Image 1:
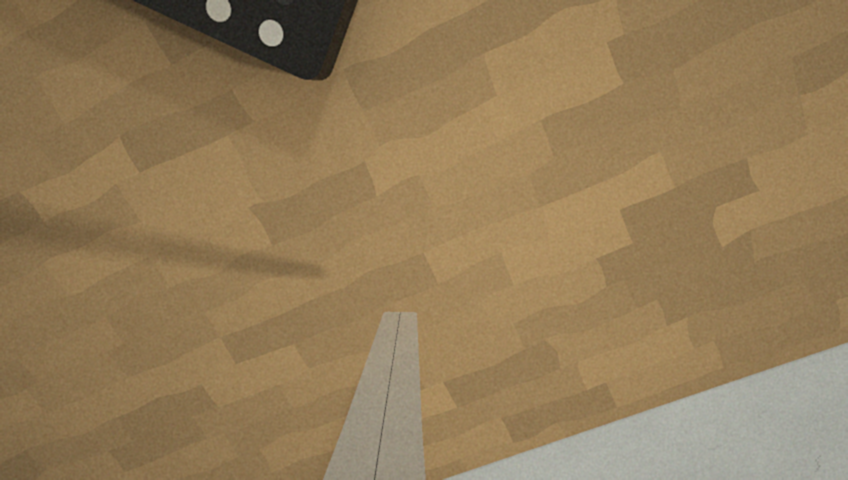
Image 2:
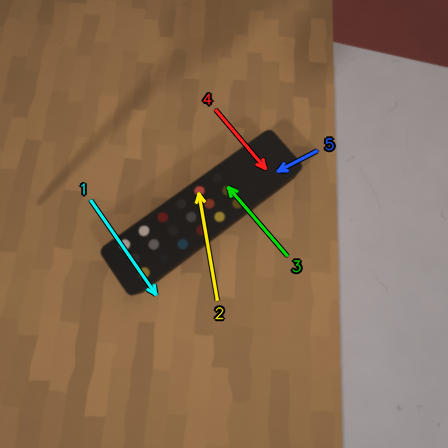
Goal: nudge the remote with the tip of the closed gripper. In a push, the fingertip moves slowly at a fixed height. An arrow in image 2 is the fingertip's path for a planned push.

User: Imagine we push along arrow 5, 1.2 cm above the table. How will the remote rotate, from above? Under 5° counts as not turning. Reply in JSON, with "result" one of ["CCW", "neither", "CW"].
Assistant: {"result": "neither"}
